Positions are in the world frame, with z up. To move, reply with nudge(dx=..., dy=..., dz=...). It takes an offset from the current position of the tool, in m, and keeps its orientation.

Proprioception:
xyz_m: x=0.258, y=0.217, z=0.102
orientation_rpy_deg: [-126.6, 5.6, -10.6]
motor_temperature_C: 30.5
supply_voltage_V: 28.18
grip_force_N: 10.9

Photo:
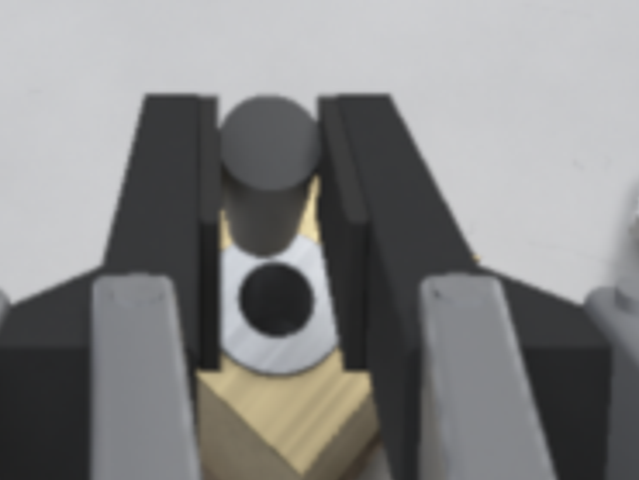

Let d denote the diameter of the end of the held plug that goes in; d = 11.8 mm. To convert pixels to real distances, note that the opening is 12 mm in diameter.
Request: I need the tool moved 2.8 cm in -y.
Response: nudge(dx=0.000, dy=-0.028, dz=0.000)
